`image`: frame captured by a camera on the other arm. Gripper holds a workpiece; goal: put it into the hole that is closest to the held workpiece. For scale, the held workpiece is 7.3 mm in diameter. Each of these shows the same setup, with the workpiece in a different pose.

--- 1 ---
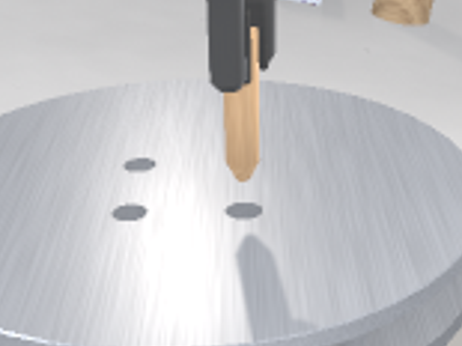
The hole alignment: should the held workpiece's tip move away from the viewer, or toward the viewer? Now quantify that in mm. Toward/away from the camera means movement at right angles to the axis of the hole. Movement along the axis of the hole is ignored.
0 mm
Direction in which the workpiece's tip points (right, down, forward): [0.09, 0.90, 0.43]
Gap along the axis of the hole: 8 mm

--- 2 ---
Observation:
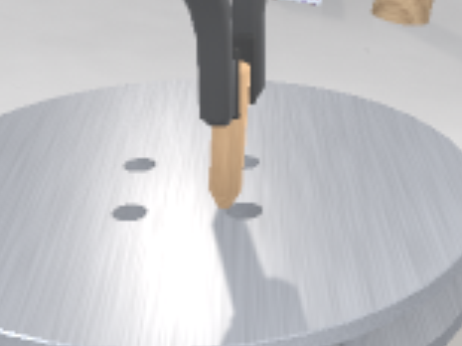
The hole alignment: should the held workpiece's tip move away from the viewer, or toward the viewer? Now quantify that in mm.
Toward, 2 mm
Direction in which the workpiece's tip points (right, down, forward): [0.01, 0.87, 0.49]
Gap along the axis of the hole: 0 mm

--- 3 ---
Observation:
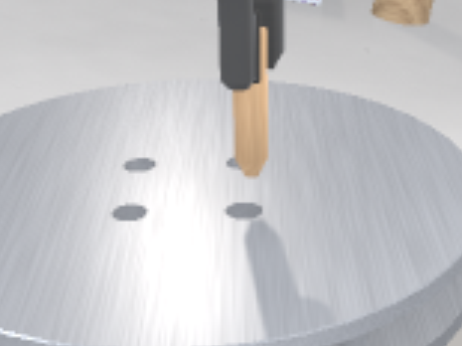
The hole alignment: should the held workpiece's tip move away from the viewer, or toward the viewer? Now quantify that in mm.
Toward, 5 mm
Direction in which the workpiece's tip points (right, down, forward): [0.09, 0.90, 0.43]
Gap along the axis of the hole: 6 mm

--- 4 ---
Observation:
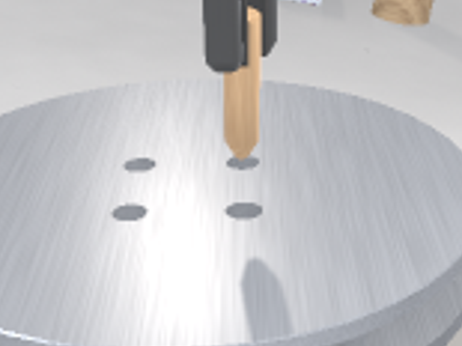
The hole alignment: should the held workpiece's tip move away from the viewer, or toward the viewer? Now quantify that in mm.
0 mm
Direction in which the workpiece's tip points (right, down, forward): [0.10, 0.79, 0.60]
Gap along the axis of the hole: 13 mm

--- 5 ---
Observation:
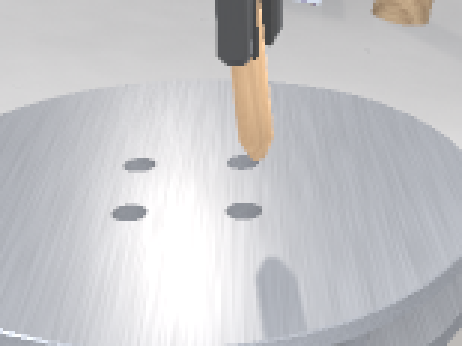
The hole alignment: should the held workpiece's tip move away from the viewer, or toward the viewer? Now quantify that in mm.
Away, 1 mm
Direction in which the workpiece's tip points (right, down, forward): [0.16, 0.92, 0.36]
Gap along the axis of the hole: 13 mm
